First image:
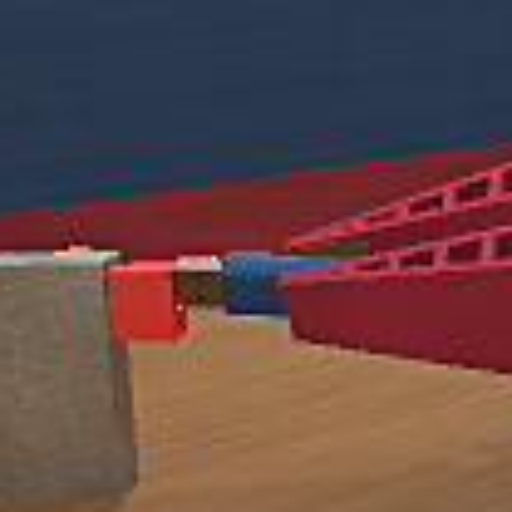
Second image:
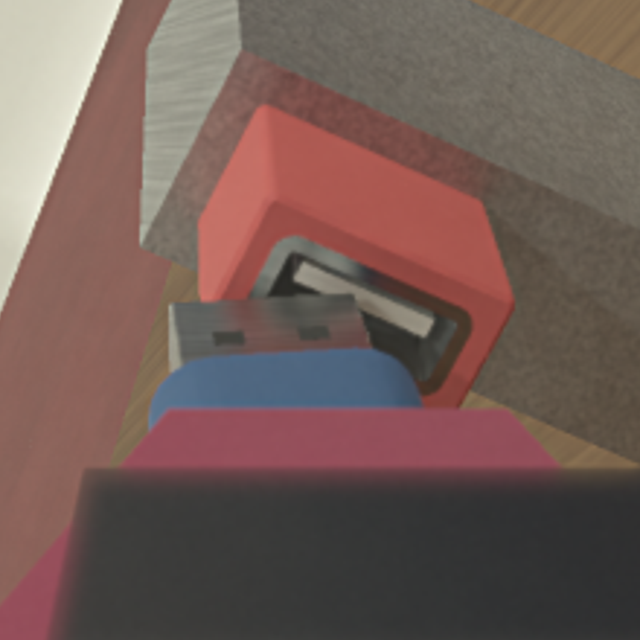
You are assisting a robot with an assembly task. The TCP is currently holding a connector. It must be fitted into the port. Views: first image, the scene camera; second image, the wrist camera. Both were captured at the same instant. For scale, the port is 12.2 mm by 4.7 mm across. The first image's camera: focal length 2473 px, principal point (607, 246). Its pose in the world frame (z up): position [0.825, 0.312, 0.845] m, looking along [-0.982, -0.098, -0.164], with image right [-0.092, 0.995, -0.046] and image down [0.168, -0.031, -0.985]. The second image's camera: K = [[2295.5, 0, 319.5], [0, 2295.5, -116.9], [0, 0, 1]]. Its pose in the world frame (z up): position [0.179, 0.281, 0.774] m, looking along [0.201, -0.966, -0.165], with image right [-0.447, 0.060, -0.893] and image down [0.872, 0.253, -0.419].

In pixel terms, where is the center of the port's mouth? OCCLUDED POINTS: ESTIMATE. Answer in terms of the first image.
(180, 302)

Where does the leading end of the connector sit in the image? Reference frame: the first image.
(177, 282)

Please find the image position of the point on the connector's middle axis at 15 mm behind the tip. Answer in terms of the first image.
(237, 284)

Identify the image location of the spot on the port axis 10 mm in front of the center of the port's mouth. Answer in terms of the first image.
(219, 301)

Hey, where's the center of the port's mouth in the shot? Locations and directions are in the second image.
(359, 316)

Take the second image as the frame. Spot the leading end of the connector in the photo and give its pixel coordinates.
(261, 328)

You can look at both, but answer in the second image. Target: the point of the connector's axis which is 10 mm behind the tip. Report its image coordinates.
(279, 401)

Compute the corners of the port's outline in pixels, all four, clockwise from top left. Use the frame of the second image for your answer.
(290, 249), (459, 323), (426, 383), (258, 310)

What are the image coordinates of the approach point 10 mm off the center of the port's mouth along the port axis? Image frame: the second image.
(371, 388)

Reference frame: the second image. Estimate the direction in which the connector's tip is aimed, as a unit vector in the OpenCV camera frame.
[-0.13, -0.26, 0.96]

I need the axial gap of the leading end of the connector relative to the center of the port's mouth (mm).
0.6

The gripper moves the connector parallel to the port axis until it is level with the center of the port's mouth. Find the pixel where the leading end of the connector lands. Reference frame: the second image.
(261, 324)

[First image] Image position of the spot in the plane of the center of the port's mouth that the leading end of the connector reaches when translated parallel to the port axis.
(175, 282)

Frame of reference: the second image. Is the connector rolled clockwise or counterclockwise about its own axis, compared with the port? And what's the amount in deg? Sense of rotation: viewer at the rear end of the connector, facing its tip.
27° counterclockwise

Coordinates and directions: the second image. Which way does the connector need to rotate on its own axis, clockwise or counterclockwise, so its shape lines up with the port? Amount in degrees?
27° clockwise

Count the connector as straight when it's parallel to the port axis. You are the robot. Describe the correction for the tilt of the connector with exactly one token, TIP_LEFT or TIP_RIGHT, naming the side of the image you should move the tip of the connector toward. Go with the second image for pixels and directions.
TIP_RIGHT

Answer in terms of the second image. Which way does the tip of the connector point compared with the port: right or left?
Left

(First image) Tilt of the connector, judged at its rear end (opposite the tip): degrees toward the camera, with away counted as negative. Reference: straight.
-2°

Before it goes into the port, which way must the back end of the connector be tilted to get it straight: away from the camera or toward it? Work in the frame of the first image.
The back end must be tilted 2° toward the camera.
